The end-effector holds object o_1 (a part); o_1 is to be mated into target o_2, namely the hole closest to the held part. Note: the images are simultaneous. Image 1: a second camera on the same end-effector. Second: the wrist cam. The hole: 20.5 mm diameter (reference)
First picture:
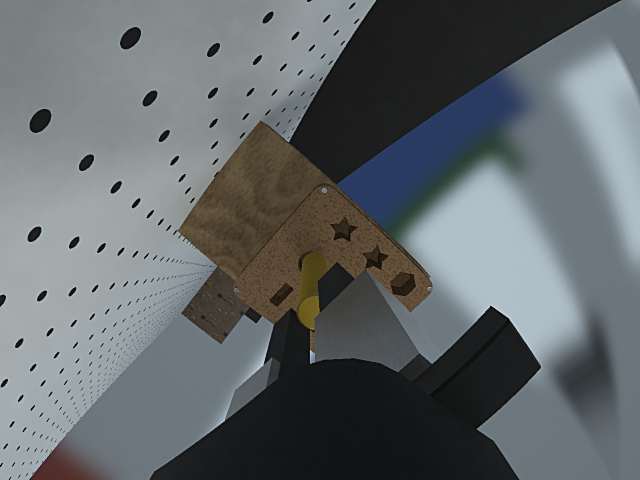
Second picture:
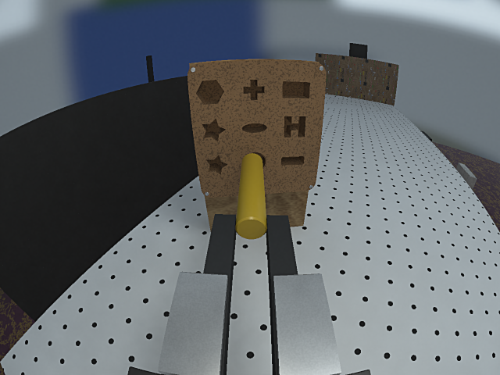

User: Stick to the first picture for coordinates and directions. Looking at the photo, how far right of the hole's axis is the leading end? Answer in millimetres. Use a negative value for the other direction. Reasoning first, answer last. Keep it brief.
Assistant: Leading end at (315, 264), hole at (310, 264)
Gap along the axis ≈ 2.1 mm
Pushed straight in, it lands at (315, 263)
Its miss has a component of 4.1 px right
Scale that way ≈ 1.25 px/mm
Offset = 4.1 / 1.25 = 3.3 mm
=> 3.3

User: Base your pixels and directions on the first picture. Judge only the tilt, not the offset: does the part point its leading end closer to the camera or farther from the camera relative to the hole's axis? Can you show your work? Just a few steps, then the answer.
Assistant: If it were straight, the part would be seen about 21° from end-on
It's seen about 15° from end-on
Its tail end leans 21 - 15 = 6° closer to the camera, so its leading end points farther from the camera
=> farther
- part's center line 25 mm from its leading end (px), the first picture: (315, 273)
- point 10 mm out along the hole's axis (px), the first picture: (310, 269)
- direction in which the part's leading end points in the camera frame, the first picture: [-0.04, -0.18, 0.98]
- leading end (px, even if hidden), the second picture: (252, 162)
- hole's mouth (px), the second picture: (255, 162)
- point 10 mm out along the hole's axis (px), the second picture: (256, 167)
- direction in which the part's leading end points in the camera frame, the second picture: [0.00, -0.56, 0.83]
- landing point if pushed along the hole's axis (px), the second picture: (251, 161)

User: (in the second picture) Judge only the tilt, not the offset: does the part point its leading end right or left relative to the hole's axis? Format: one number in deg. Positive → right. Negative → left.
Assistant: 6

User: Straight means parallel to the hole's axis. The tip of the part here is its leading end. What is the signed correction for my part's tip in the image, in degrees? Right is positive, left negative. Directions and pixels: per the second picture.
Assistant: -6°
